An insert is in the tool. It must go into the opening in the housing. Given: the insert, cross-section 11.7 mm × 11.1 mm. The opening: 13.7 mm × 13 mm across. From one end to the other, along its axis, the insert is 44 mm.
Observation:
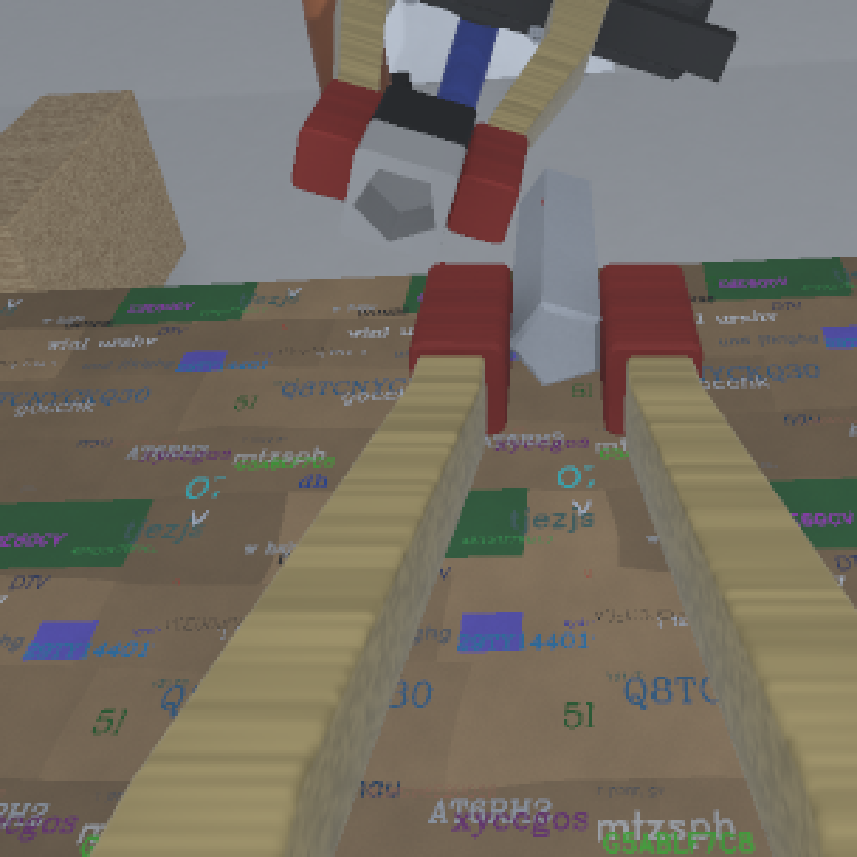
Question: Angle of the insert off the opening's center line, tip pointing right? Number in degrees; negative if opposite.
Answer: -2

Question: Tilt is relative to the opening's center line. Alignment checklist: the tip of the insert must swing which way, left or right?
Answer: right

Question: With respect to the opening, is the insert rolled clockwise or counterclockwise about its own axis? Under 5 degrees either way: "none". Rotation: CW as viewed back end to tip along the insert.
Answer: none

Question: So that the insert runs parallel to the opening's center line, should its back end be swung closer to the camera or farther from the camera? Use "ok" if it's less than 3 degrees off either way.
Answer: farther

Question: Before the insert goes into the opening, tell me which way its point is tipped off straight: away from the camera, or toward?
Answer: Away

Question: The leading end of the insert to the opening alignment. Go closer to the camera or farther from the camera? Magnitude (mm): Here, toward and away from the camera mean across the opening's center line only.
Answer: 9.1 mm farther

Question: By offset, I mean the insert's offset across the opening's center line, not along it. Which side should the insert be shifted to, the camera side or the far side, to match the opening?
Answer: The far side, 9.1 mm.

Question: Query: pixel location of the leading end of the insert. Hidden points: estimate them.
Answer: [558, 200]

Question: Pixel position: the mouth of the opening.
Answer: [397, 206]

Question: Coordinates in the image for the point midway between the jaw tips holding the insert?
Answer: [555, 304]

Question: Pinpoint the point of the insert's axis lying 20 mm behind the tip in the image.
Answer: [558, 257]

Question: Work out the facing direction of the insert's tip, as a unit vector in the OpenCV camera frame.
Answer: [0.00, -0.45, 0.89]

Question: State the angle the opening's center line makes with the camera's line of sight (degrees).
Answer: 34

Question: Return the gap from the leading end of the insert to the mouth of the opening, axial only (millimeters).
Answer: 0.9

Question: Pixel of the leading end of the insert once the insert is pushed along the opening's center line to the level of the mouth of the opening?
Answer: [558, 198]
